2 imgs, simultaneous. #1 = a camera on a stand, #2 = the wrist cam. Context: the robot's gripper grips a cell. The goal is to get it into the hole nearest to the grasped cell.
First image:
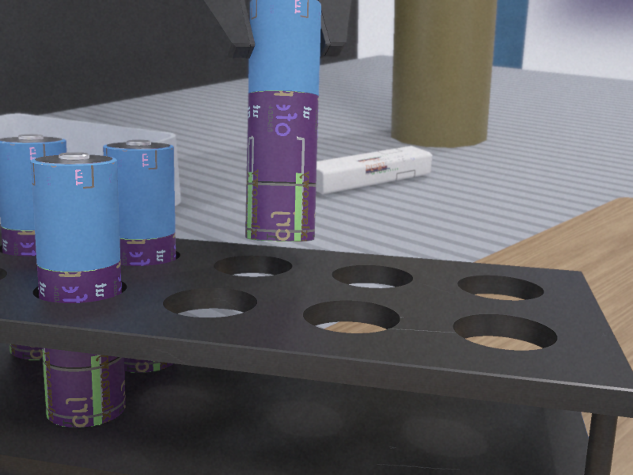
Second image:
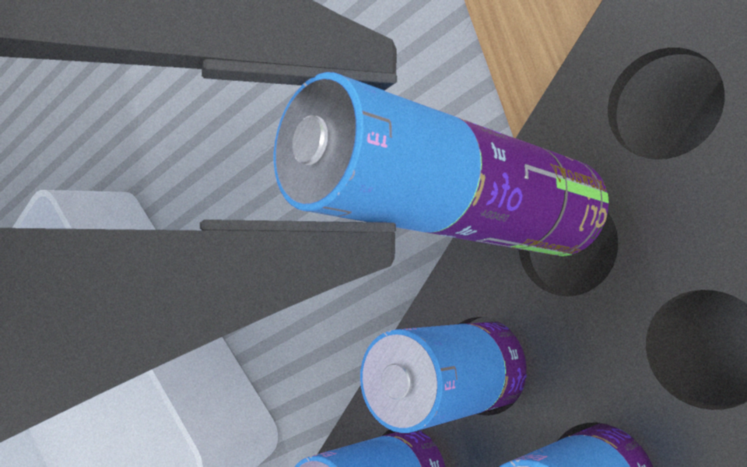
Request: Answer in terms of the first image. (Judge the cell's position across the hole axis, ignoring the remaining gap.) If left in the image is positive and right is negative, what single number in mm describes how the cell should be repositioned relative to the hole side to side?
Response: +8.0 mm

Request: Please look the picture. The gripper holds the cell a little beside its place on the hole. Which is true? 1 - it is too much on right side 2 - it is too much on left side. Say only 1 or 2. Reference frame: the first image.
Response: 1

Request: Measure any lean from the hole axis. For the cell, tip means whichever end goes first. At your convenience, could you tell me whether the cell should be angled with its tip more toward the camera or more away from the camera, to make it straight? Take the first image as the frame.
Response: Away
